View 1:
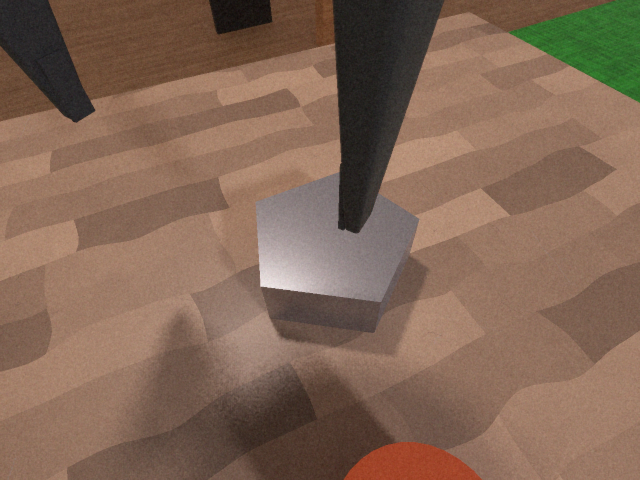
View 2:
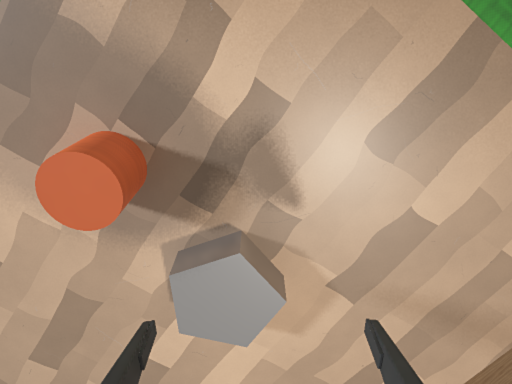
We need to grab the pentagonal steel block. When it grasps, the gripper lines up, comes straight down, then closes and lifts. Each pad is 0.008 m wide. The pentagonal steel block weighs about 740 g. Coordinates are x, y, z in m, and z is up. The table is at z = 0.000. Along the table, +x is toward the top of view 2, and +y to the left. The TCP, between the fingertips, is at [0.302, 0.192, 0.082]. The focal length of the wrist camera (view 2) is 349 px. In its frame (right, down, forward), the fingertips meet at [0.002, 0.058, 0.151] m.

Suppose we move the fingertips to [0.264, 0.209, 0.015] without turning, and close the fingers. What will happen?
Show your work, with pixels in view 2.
Open fingertips: [164, 292] and [301, 291]
Their height above the table: 0.015 m
Way in: clear.
The fingers overlap it by 0.012 m from their tips.
Width at the pads: 0.069 m
Once gripped, the pads press on it head-on.
Weight: about 740 g
Center of mass: [226, 290], 0.004 m horizontally from the middle of where it's gripped
The pads can hold that.
Answer: It's held firmly, and lifts cleanly.
